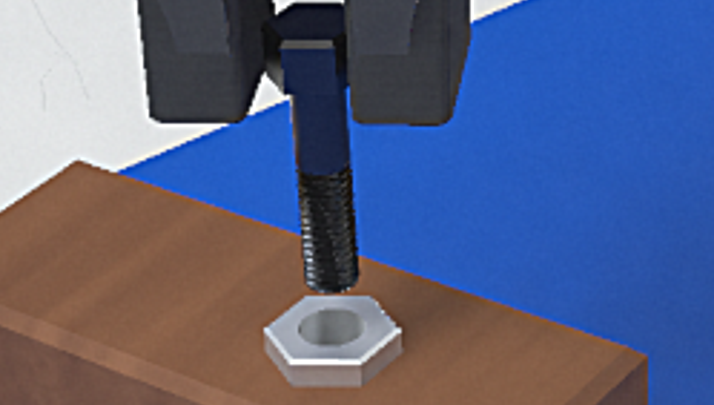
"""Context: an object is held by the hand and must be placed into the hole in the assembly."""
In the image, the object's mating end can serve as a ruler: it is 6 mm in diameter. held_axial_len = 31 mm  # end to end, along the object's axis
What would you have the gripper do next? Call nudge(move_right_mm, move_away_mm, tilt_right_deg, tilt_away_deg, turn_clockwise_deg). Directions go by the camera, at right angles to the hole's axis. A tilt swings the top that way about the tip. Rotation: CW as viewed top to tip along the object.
nudge(-0.5, -0.3, 0, 0, 0)

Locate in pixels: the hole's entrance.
[331, 327]

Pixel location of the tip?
[332, 280]

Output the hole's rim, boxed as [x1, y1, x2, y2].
[298, 308, 365, 346]

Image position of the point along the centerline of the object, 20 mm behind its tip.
[319, 115]

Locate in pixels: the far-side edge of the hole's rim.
[330, 308]

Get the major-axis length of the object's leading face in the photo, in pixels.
54

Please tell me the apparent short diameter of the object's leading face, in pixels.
29

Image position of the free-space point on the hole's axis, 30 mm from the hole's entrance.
[312, 80]

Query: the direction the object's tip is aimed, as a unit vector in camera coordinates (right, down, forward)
[0.08, 0.79, 0.61]

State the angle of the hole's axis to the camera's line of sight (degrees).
56.2

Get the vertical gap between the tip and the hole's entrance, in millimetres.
6

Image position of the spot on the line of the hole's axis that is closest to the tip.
[328, 282]

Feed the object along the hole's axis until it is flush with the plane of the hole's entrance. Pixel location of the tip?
[335, 325]
